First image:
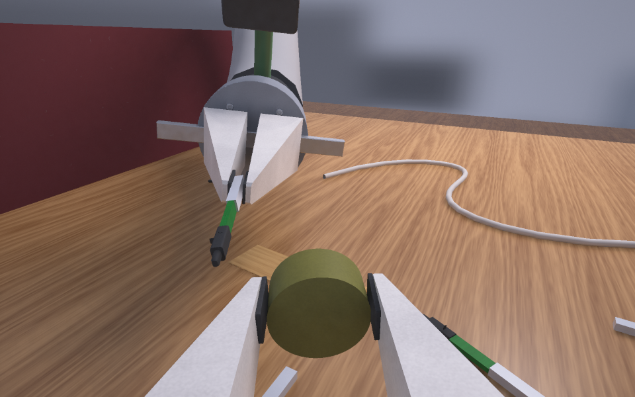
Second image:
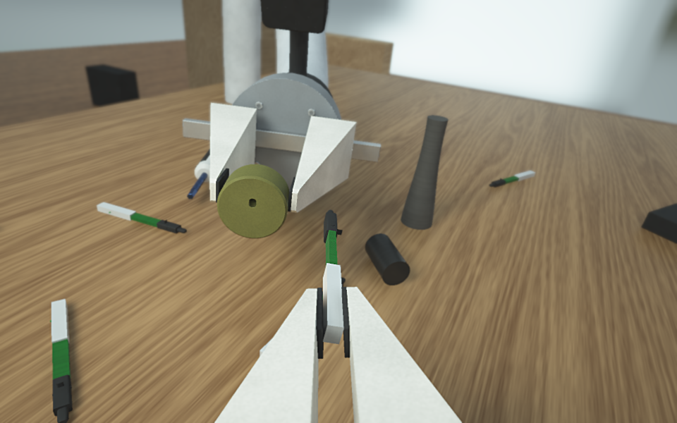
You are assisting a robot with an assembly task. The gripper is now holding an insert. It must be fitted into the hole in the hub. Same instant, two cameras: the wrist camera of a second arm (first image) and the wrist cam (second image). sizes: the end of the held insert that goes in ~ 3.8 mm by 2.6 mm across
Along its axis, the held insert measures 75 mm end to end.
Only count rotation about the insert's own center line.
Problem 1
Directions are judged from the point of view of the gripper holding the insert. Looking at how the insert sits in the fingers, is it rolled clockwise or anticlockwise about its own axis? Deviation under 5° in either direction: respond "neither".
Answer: Clockwise
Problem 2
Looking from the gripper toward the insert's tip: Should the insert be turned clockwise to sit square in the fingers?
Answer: No
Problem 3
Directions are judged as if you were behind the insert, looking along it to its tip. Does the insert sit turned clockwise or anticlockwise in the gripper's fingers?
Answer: Clockwise
